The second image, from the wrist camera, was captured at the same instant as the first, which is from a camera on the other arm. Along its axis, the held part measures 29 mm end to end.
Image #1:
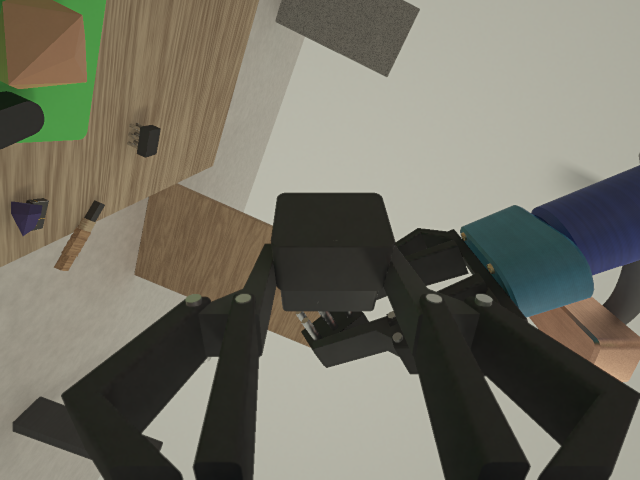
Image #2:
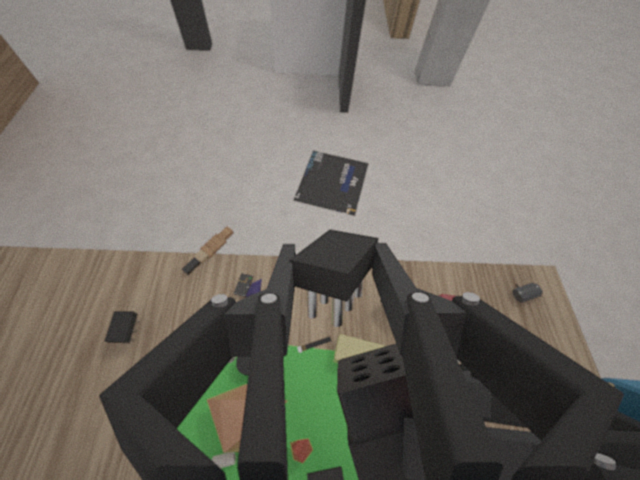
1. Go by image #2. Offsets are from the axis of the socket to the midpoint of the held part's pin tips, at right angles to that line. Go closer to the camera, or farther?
Closer.
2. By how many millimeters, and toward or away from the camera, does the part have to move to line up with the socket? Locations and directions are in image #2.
4.4 mm toward the camera.
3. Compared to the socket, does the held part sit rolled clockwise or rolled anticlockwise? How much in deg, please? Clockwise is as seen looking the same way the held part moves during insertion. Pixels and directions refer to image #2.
clockwise, 28 deg
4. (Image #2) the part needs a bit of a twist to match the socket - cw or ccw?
ccw
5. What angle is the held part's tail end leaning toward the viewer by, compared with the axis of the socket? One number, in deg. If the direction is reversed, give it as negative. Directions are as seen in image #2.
+31
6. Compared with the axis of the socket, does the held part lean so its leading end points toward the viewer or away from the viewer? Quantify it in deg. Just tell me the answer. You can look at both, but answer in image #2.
away, 31 deg
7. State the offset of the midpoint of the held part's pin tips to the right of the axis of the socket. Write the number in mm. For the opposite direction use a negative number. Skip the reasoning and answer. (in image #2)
-7.7
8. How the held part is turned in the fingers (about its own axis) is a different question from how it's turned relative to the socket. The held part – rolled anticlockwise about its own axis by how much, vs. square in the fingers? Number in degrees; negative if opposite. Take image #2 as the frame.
-28
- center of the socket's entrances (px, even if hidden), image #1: (327, 284)
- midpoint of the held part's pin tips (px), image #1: (317, 303)
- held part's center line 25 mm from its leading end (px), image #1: (337, 331)
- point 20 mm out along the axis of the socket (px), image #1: (325, 306)
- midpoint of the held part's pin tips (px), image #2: (336, 304)
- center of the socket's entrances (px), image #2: (372, 364)
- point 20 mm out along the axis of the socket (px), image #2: (358, 319)
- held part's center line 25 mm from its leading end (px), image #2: (337, 256)
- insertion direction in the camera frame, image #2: [0.29, 0.95, -0.13]
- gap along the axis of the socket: 28.4 mm
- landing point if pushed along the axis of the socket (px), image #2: (354, 366)
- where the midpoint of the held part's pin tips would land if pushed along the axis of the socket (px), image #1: (318, 272)
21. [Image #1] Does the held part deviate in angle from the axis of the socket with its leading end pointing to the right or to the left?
left
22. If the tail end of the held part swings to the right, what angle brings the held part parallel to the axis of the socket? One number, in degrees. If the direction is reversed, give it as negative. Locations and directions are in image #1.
-31
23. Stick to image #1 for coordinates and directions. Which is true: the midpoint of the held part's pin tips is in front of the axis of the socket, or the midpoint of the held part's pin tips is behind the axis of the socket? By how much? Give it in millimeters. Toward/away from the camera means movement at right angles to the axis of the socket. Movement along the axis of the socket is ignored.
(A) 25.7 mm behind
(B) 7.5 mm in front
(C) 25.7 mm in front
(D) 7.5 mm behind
D
